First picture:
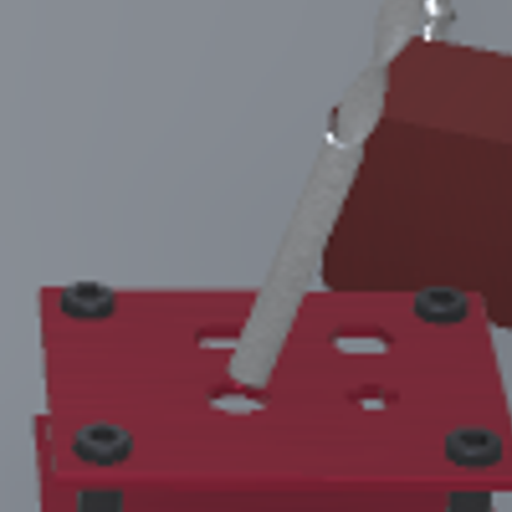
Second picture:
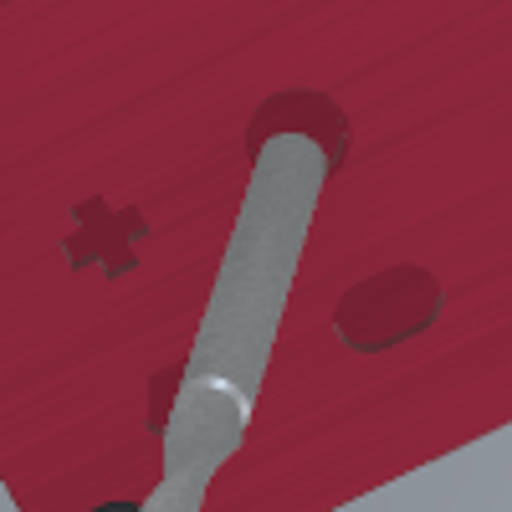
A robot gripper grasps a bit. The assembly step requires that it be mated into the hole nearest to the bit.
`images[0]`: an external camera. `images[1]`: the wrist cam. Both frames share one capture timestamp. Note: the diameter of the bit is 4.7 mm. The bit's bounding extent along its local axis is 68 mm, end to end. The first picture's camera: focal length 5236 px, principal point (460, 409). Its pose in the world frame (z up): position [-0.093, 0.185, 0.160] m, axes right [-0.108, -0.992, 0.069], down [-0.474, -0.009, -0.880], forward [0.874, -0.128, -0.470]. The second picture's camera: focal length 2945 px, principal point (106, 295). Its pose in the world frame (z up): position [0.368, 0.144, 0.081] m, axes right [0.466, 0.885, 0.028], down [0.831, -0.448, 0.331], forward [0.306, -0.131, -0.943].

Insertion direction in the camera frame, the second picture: [-0.03, -0.33, 0.94]
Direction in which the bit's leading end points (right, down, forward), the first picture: [-0.38, 0.87, 0.30]
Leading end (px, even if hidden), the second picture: (293, 158)
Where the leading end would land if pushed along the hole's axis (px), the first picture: (244, 393)
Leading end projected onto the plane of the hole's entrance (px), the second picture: (291, 151)
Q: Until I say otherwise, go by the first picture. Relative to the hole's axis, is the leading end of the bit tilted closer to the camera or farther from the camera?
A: Closer
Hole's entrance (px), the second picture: (298, 138)
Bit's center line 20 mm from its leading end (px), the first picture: (311, 223)
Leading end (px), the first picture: (245, 379)
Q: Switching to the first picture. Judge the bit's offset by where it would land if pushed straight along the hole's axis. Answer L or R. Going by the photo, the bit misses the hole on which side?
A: R
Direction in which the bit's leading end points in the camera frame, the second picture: [0.22, -0.55, 0.81]
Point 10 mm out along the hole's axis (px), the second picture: (311, 180)
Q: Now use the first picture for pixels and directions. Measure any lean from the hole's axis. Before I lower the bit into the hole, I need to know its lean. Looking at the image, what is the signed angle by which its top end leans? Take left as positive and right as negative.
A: -19°
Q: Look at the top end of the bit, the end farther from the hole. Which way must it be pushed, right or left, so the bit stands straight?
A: Left
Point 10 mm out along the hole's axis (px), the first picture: (241, 317)
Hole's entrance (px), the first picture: (237, 396)
